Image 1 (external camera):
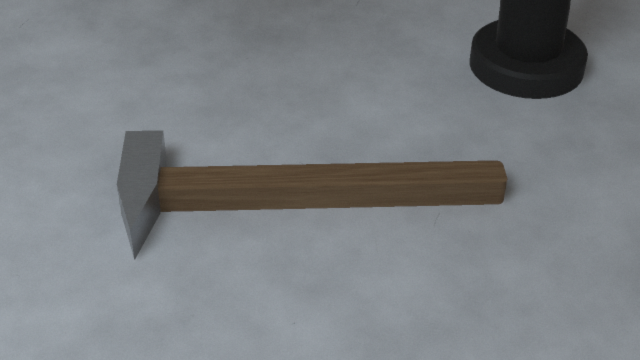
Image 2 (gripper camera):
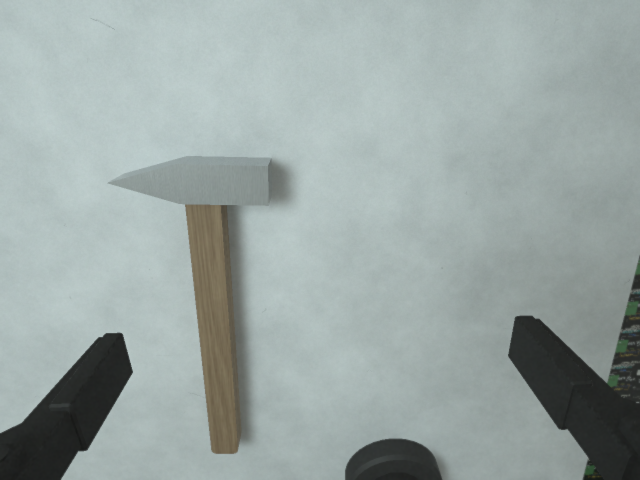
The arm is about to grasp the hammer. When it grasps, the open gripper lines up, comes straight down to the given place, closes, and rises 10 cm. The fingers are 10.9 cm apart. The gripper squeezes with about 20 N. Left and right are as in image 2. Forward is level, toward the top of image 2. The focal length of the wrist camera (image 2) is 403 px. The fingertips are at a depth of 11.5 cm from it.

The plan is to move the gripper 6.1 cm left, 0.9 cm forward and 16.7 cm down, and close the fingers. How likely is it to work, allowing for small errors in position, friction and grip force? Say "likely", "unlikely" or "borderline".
unlikely

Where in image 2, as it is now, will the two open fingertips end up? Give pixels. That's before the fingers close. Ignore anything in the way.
(137, 177) and (304, 171)
